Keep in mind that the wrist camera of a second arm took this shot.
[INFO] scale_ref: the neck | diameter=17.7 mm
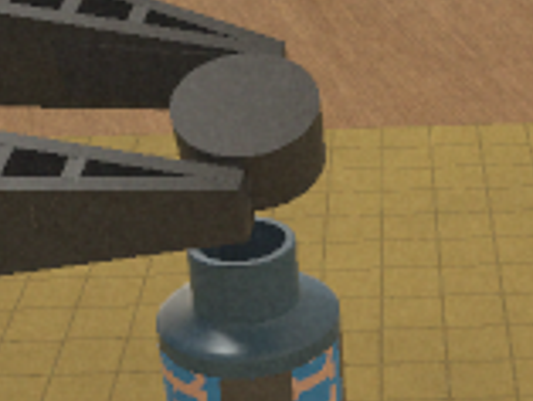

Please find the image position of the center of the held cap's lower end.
(254, 159)

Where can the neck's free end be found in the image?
(240, 240)

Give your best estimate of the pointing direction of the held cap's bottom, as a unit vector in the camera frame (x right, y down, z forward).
[0.02, 0.61, 0.79]

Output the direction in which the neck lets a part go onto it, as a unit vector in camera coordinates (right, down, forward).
[0.02, 0.85, 0.52]

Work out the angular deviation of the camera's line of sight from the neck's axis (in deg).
62 deg

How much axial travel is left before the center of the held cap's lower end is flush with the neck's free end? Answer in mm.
16 mm

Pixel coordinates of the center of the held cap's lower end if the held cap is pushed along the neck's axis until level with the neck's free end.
(263, 249)

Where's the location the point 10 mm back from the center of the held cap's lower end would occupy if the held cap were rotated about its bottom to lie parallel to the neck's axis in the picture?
(248, 97)

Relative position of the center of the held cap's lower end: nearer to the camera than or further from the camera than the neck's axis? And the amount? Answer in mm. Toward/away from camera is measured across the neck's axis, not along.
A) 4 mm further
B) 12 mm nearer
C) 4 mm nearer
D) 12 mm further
C

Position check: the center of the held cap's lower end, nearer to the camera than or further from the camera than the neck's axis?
nearer

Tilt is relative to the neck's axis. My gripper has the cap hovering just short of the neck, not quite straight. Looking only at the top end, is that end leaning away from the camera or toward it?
Toward the camera.

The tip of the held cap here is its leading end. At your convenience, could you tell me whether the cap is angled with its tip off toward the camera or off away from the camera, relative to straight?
Away

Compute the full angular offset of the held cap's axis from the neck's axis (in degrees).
21 deg
